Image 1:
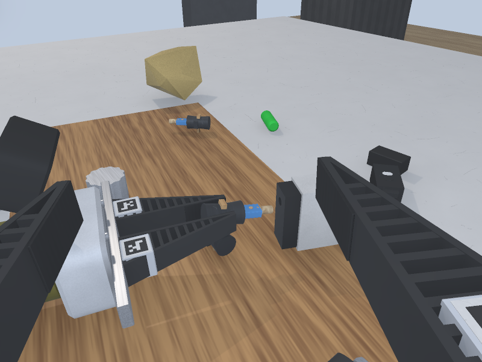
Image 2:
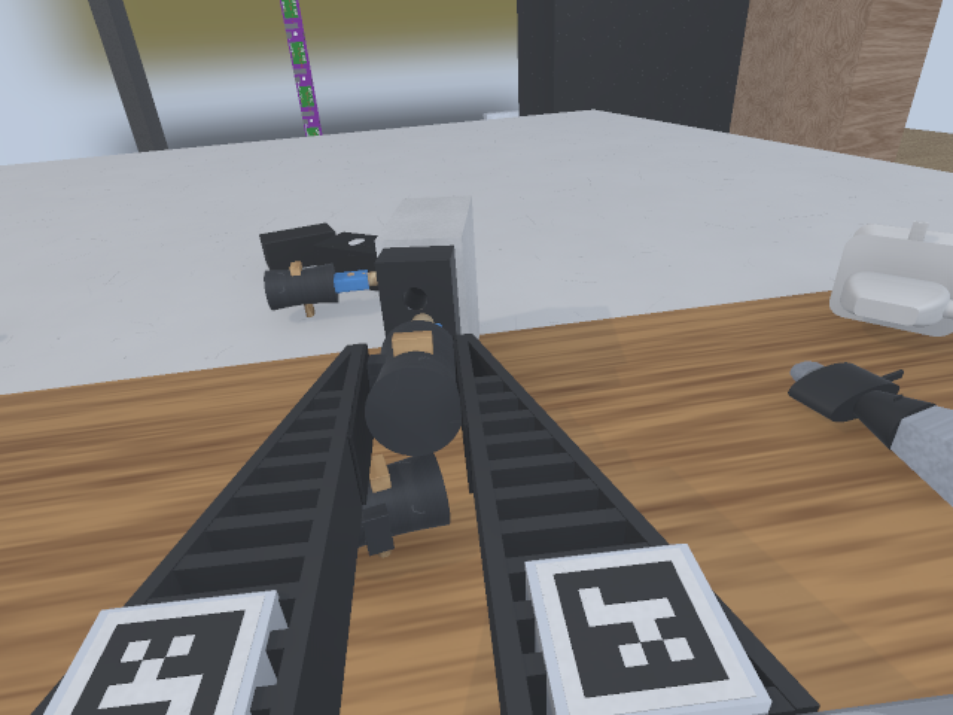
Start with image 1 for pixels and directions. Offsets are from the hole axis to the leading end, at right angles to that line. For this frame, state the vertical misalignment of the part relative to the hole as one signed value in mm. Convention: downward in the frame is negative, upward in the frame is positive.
-4.5 mm
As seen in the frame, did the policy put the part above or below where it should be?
Below
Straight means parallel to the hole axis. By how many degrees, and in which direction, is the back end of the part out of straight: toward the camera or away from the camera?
10.5°, toward the camera
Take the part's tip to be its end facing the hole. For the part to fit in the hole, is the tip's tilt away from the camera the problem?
Yes
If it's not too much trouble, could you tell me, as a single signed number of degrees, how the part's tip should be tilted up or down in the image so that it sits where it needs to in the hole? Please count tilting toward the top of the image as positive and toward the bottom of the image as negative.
+2.4°
